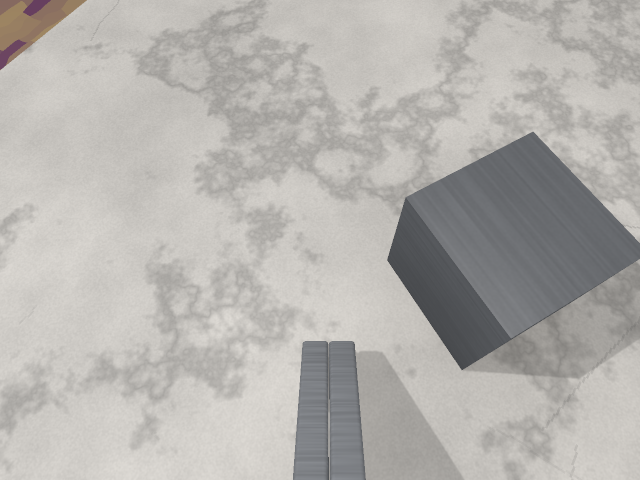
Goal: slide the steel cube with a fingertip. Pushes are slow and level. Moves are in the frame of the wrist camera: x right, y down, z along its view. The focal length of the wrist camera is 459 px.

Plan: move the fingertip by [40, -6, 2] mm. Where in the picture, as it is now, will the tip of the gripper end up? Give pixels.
[464, 333]

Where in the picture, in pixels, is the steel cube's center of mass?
[495, 257]

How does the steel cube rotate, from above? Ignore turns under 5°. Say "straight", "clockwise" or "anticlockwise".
anticlockwise
